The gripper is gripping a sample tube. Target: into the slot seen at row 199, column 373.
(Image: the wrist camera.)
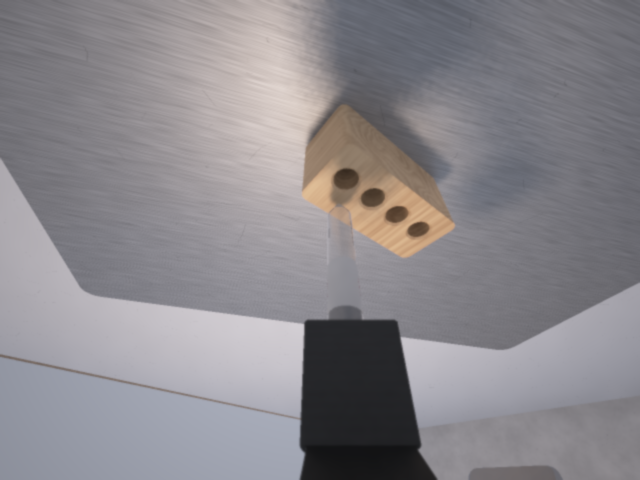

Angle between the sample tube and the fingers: 11°
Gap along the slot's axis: 2 mm
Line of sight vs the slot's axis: 40°
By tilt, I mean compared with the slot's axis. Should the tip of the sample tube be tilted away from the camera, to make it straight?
No
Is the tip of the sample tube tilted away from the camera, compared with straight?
Yes
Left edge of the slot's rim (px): [360, 201]
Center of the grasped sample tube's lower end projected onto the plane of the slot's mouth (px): [338, 203]
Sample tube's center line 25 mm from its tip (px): [340, 232]
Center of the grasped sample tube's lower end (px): [338, 206]
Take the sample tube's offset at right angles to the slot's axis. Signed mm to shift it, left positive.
-19 mm
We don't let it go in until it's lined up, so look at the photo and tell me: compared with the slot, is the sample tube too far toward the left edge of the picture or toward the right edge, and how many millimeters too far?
Toward the left edge, 19 mm
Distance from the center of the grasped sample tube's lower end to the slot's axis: 19 mm
